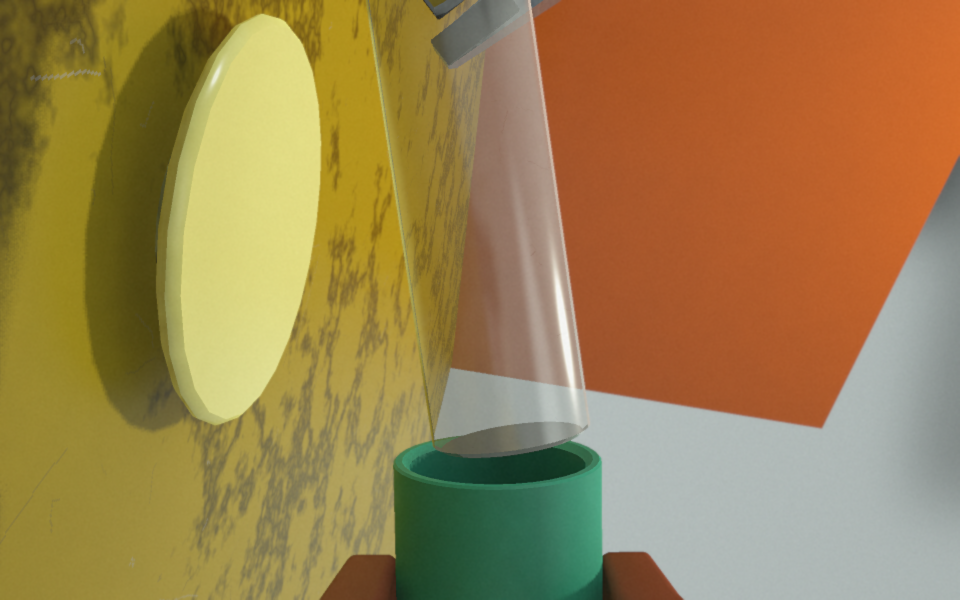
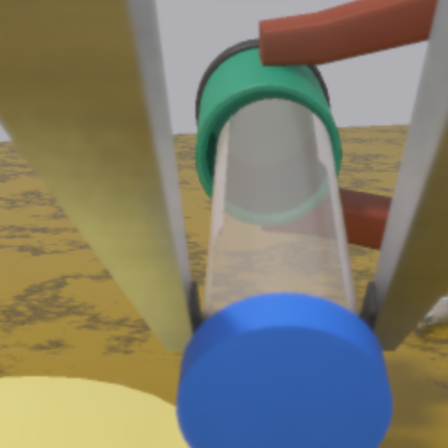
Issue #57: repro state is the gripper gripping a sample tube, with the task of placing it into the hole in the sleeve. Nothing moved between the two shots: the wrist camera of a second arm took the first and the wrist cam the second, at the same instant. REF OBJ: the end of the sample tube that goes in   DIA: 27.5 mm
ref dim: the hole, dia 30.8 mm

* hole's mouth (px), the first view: (497, 456)
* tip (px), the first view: (511, 438)
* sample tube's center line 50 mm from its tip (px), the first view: (470, 150)
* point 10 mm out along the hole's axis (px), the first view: (496, 400)
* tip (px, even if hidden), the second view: (273, 152)
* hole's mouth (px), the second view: (268, 157)
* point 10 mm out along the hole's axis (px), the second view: (270, 171)
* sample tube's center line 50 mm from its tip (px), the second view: (278, 261)
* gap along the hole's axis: 3.5 mm
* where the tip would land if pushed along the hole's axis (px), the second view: (273, 147)
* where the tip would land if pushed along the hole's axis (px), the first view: (512, 458)
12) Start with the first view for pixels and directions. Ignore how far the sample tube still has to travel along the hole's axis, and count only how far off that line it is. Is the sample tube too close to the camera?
Yes.
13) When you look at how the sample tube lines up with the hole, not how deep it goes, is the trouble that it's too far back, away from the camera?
No
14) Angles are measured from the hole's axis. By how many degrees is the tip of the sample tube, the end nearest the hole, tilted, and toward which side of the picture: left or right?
7.5° to the right
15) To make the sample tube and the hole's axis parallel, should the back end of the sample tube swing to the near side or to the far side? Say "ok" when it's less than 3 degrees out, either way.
ok
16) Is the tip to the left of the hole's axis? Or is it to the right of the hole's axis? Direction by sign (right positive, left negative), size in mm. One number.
2.6
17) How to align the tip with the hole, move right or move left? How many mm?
left, 2.6 mm
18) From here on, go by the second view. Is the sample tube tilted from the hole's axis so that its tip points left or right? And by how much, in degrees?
right, 2.5 degrees
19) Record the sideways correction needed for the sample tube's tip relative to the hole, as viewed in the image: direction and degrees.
Left, 2.5°
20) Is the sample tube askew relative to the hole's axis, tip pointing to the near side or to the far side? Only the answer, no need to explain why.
near side
